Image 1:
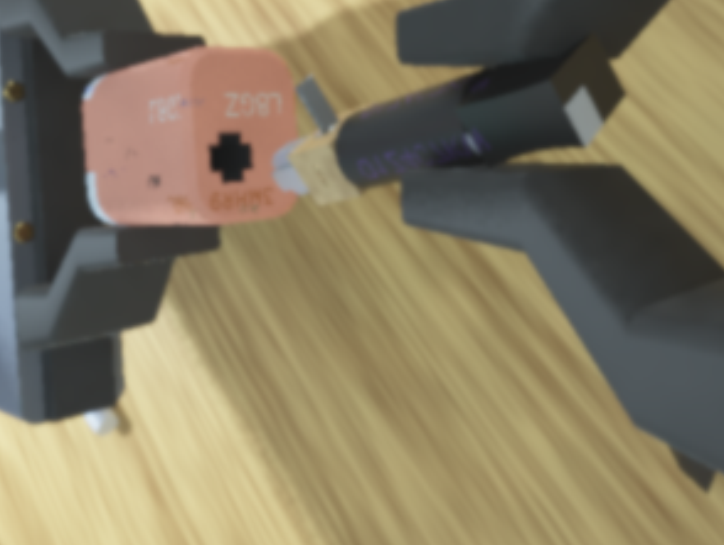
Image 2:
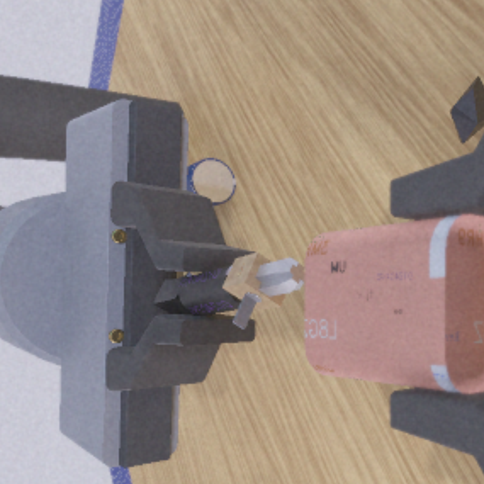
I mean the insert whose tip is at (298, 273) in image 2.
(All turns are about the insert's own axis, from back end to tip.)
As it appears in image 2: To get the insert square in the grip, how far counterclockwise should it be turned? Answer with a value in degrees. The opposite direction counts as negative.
30
